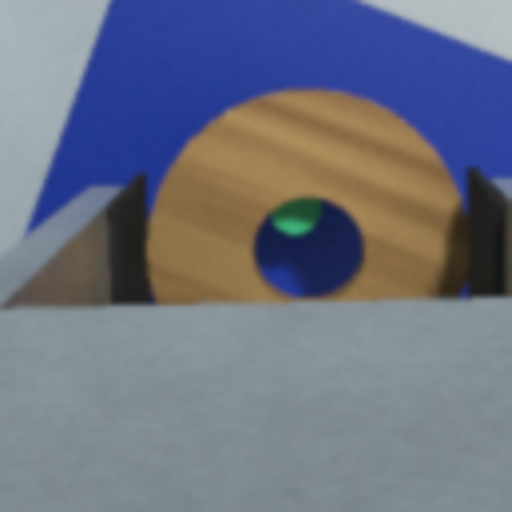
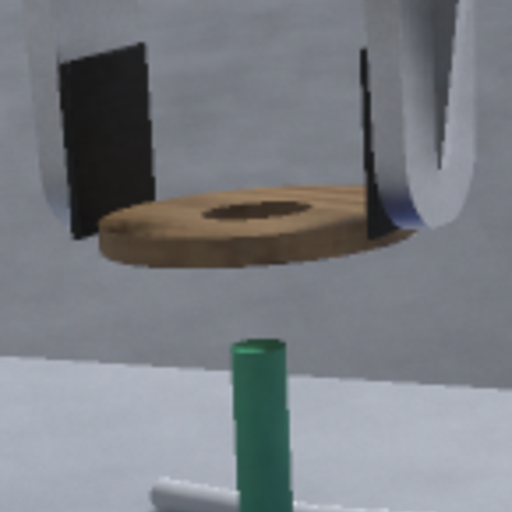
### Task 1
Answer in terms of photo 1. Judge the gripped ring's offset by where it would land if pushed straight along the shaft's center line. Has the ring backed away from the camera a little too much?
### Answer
Yes
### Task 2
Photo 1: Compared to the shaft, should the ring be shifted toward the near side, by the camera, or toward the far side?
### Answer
Toward the near side, 1.3 mm.
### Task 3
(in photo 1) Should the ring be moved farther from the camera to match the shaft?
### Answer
No
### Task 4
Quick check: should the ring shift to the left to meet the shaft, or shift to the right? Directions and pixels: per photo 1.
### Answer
It should shift to the left.
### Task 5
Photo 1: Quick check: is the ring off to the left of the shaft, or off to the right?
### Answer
It's off to the right.
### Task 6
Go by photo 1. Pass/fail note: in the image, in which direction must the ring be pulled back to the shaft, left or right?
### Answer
Left
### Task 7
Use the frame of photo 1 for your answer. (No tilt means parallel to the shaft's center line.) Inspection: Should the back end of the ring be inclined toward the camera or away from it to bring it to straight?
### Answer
The back end should be inclined 3.9° away from the camera.
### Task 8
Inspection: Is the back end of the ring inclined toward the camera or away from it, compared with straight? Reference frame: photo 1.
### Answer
The back end is inclined 3.9° toward the camera.
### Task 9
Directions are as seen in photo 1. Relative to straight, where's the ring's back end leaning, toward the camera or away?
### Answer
It's leaning toward the camera.
